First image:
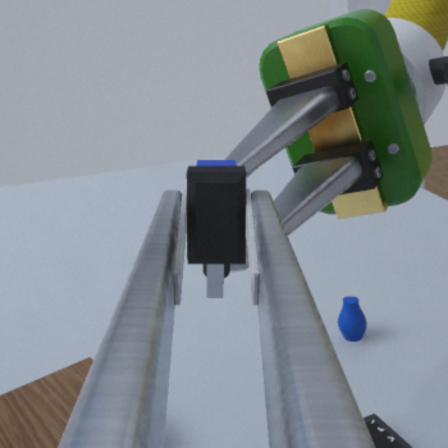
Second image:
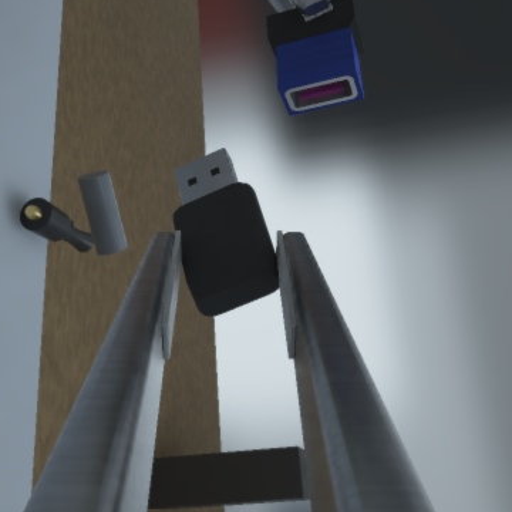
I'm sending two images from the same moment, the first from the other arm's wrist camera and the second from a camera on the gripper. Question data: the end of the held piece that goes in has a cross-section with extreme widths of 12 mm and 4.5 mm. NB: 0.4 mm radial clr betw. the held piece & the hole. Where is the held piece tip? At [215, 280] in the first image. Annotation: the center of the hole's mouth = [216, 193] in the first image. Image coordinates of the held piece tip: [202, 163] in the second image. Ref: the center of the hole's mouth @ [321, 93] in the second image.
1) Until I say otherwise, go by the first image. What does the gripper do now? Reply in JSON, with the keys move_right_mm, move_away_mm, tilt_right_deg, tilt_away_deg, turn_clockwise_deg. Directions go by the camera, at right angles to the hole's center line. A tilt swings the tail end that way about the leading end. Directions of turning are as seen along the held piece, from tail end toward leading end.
{"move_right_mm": 0.2, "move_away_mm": -27.1, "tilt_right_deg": -2, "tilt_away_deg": 15, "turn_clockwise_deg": 1}
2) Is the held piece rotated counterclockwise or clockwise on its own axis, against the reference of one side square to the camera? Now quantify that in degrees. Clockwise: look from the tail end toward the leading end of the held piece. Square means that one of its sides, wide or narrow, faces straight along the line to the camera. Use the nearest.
2° clockwise
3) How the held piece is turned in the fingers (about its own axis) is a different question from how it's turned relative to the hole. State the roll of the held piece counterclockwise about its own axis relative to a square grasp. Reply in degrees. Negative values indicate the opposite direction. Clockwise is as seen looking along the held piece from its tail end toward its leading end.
22
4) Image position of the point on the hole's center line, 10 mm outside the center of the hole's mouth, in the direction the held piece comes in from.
[216, 184]
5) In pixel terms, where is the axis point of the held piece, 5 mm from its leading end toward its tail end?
[215, 269]
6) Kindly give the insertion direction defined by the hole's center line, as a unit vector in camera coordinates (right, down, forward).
[0.00, 0.16, -0.99]
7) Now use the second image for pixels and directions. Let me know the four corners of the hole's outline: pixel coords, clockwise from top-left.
[289, 92], [348, 78], [353, 95], [295, 108]
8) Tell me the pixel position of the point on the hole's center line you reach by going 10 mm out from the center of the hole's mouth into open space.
[324, 129]
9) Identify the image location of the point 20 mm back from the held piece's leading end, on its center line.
[222, 234]
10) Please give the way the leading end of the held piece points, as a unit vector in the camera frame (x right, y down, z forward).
[-0.21, -0.72, 0.66]
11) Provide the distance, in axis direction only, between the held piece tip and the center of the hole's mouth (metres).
0.012
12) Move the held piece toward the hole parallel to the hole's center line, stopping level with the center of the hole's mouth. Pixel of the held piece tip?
[204, 122]
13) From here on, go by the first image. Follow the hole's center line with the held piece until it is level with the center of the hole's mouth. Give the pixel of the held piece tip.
[215, 298]
